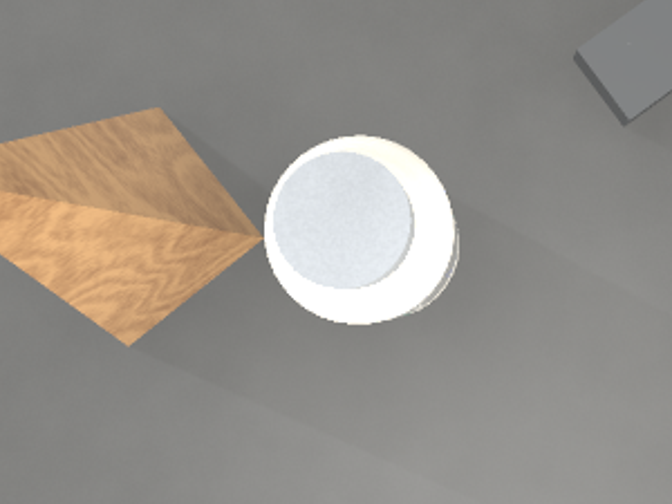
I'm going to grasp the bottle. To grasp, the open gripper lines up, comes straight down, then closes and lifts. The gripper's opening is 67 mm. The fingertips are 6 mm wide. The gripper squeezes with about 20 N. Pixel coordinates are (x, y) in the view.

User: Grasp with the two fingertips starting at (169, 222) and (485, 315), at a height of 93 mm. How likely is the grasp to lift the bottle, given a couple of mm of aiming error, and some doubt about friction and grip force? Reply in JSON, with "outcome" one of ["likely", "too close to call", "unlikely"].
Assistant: {"outcome": "too close to call"}
